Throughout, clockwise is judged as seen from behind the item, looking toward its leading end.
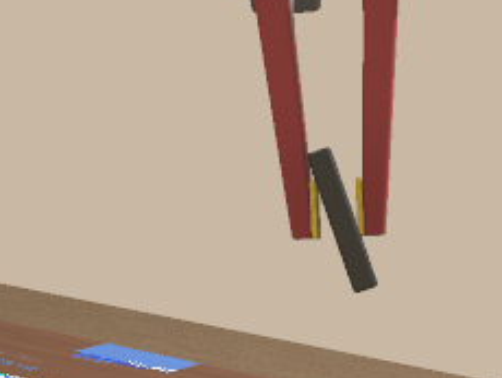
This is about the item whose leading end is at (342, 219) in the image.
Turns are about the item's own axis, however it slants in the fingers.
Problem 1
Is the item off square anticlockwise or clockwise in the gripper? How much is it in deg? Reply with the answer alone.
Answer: clockwise, 16 degrees

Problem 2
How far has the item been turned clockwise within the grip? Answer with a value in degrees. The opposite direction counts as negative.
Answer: 16
